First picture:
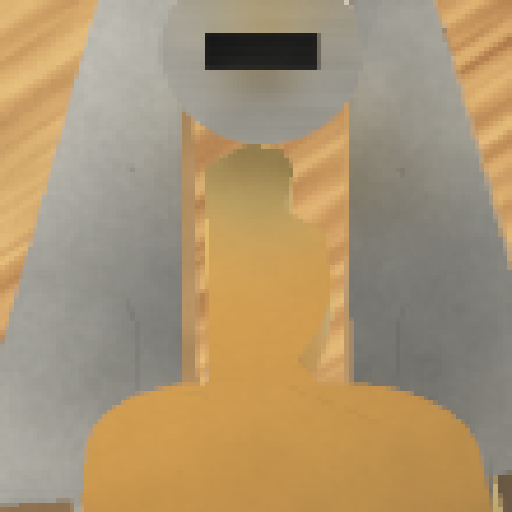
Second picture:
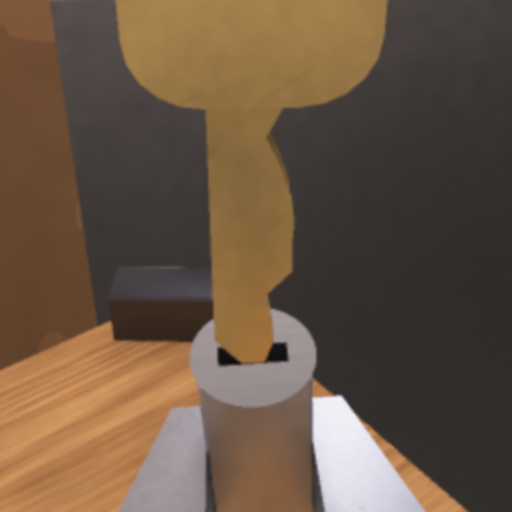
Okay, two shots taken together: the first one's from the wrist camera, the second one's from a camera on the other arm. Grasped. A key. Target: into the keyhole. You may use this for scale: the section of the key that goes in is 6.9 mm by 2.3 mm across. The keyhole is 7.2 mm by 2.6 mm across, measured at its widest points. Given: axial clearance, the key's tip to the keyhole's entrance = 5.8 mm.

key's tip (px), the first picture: [260, 162]
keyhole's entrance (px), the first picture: [261, 51]
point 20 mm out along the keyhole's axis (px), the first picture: [255, 199]
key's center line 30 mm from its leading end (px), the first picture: [279, 431]
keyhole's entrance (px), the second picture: [252, 354]
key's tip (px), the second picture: [252, 353]
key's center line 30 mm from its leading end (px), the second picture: [251, 76]
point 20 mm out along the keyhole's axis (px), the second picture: [240, 203]
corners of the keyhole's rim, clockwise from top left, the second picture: [217, 347], [286, 342], [289, 362], [217, 367]
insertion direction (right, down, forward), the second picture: [0.08, 0.82, 0.57]
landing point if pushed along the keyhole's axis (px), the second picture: [255, 393]
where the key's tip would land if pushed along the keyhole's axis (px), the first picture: [262, 121]

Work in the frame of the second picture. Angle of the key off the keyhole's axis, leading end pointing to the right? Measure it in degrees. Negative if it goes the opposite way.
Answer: -3

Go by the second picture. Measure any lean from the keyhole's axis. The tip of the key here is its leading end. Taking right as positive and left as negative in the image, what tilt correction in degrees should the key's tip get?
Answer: 3°

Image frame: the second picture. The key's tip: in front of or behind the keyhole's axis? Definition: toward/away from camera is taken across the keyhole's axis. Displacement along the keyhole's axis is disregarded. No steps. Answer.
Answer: in front

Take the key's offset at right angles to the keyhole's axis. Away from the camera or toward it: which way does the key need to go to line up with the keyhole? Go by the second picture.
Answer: away

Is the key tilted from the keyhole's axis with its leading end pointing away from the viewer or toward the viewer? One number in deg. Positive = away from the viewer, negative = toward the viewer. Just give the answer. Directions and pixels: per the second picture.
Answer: -1

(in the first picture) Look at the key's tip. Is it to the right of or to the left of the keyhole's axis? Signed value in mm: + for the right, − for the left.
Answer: +0.2
